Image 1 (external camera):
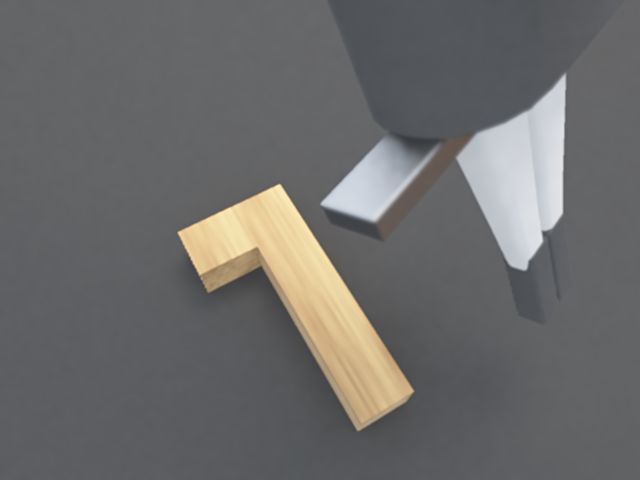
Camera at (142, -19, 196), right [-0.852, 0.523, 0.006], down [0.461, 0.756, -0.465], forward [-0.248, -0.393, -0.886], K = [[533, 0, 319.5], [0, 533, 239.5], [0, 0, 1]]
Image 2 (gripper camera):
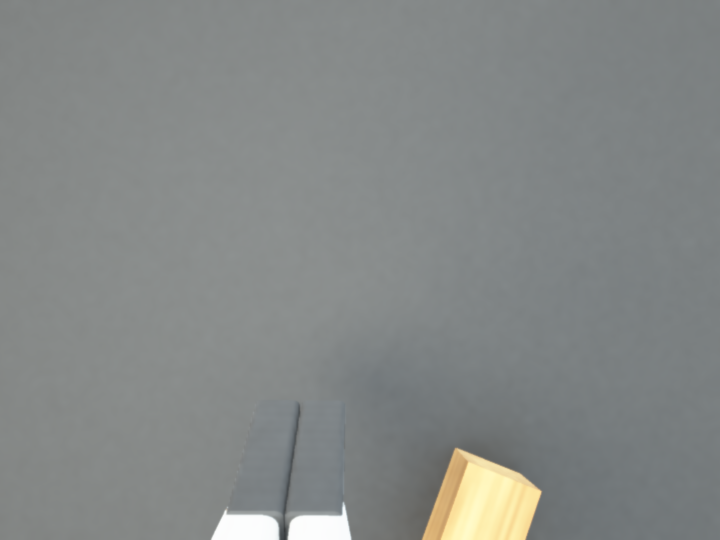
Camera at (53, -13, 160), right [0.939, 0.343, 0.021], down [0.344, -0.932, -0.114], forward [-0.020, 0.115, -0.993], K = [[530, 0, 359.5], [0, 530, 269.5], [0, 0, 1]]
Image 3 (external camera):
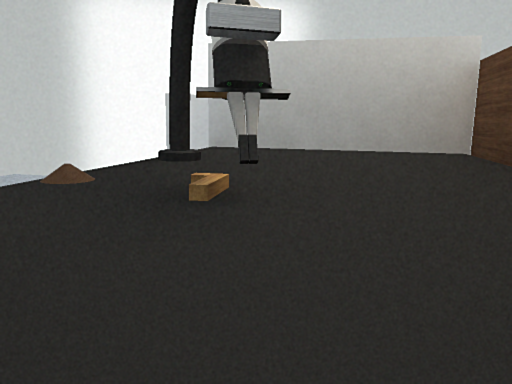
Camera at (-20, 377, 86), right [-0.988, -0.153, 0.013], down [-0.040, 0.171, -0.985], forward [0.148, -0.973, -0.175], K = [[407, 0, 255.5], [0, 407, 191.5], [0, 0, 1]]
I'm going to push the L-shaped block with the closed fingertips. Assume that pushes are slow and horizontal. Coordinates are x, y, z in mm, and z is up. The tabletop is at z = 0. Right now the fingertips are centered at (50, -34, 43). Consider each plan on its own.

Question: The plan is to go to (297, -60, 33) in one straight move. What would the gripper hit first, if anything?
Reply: Nothing

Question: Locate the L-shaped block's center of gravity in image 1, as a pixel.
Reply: (296, 289)

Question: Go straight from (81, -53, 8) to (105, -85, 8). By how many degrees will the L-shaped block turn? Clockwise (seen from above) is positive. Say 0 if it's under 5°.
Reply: 19

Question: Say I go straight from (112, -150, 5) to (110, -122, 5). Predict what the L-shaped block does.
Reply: It slides along with almost no turn.

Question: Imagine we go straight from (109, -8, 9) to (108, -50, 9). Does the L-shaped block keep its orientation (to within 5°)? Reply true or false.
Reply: true

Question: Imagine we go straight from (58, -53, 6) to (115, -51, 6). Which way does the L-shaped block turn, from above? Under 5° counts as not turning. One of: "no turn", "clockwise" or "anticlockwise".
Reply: clockwise

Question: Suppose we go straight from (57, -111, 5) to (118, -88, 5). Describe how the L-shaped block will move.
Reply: It slides, and turns counterclockwise by about 35° (seen from above).

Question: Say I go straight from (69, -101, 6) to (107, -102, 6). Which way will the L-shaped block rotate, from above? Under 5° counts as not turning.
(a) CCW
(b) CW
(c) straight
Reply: a

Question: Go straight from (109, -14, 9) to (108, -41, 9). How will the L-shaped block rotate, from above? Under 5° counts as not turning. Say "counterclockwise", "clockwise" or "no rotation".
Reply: no rotation

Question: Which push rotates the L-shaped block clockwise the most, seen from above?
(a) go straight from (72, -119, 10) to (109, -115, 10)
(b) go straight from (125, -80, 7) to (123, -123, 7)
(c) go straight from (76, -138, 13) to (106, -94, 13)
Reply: (b)
